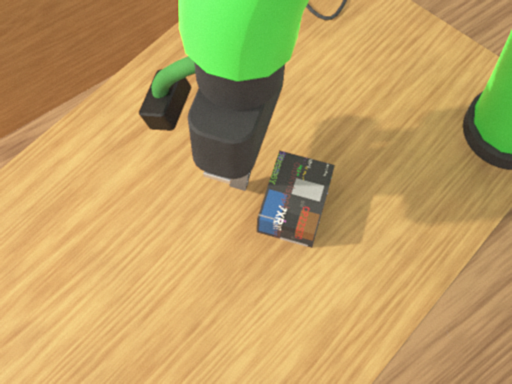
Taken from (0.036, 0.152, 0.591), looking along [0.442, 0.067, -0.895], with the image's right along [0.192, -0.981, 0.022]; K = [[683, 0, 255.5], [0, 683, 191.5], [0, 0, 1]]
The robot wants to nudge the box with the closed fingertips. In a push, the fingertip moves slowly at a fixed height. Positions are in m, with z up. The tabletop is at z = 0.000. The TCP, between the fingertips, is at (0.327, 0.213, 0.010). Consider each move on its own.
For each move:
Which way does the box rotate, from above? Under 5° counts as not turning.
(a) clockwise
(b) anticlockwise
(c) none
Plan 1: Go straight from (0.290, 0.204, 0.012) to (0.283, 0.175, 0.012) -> b
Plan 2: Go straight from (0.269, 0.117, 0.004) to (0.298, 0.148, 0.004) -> a
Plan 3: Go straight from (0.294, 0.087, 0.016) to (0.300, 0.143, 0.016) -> a
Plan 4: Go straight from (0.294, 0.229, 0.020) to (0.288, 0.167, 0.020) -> b
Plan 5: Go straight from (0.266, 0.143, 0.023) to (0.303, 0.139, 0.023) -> b
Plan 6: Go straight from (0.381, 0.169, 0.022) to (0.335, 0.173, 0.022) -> b
